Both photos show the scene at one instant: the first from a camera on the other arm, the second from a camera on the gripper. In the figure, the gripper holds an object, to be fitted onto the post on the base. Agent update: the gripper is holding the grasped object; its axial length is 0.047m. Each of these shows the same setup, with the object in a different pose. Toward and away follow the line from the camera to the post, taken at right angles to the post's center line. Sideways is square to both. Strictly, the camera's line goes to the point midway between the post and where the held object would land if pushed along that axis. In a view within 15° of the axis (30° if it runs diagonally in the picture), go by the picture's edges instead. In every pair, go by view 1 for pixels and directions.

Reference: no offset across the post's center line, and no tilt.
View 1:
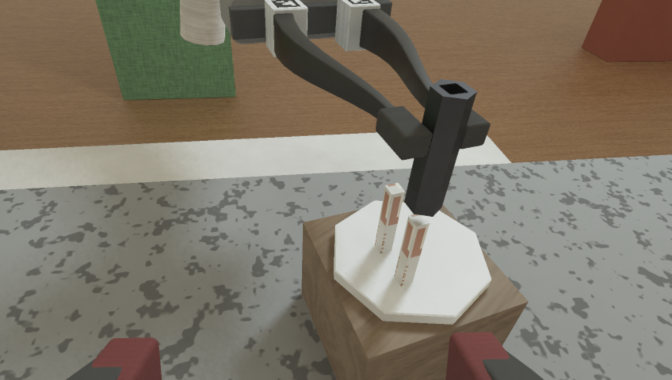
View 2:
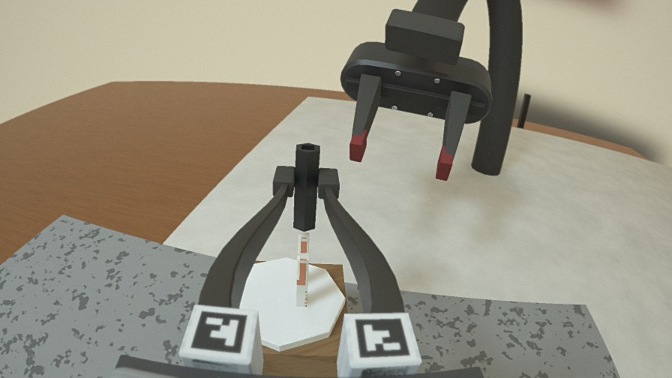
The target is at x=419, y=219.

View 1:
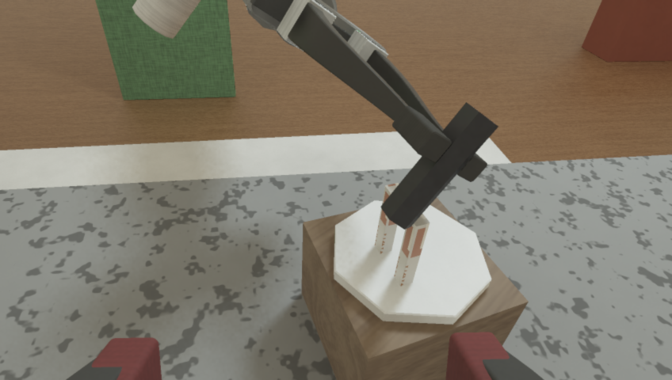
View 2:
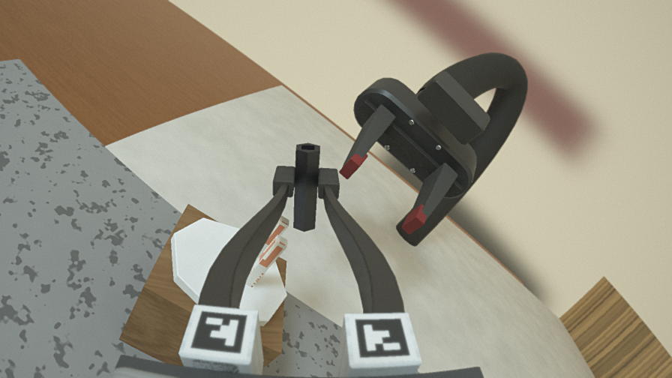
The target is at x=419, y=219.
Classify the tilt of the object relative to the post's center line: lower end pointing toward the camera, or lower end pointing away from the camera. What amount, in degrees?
Toward, 22°
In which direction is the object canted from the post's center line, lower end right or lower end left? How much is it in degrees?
Left, 26°
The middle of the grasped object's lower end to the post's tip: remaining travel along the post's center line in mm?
4 mm

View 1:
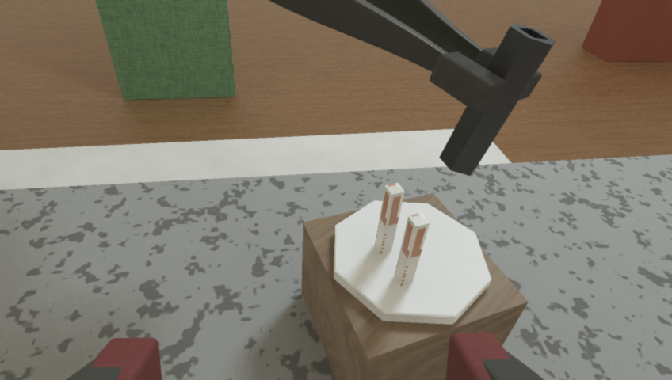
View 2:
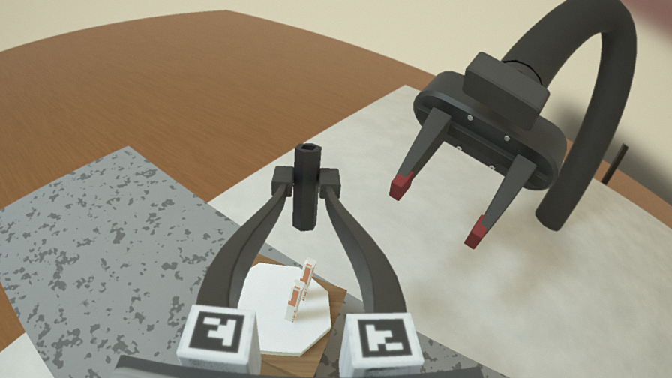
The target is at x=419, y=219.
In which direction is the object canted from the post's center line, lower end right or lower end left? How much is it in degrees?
Left, 11°
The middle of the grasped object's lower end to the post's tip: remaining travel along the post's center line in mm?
26 mm

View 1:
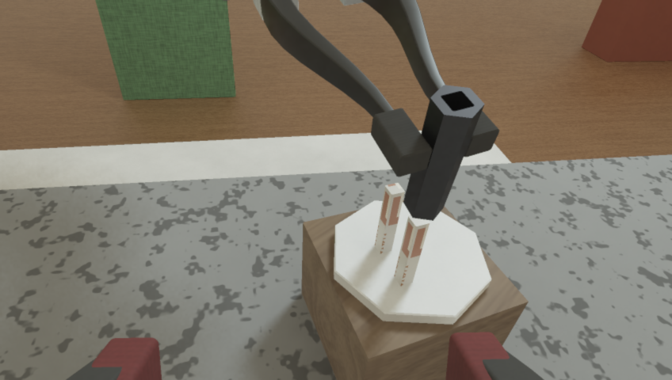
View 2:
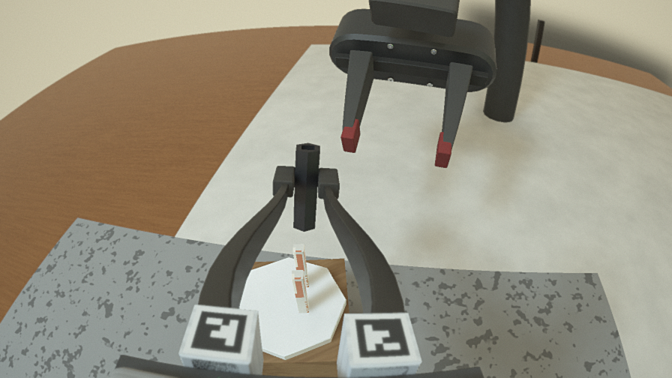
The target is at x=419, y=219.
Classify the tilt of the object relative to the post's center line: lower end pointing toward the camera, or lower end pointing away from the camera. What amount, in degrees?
Away, 13°
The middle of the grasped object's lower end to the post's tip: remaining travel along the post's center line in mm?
13 mm
